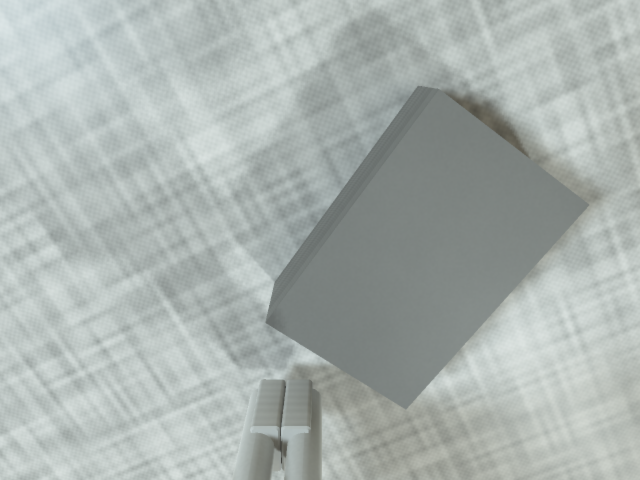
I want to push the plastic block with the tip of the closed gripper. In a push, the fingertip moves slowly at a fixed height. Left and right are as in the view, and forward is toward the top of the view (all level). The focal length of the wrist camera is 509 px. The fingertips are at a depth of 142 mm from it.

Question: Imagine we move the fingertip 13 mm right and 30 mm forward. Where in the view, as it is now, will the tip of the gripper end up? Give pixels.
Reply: (333, 300)

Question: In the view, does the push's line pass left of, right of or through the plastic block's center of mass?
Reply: Left of it

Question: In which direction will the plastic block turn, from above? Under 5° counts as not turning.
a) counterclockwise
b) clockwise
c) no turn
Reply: b
